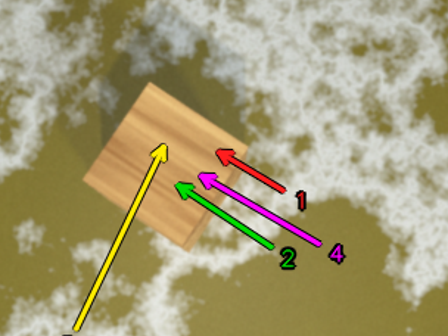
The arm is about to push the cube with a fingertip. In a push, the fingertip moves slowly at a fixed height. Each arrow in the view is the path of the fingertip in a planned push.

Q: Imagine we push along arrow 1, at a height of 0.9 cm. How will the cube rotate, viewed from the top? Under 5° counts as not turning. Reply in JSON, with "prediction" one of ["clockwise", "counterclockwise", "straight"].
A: {"prediction": "counterclockwise"}

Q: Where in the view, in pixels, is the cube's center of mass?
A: (170, 175)

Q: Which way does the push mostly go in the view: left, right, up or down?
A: left

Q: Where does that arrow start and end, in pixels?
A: From (283, 190) to (219, 152)
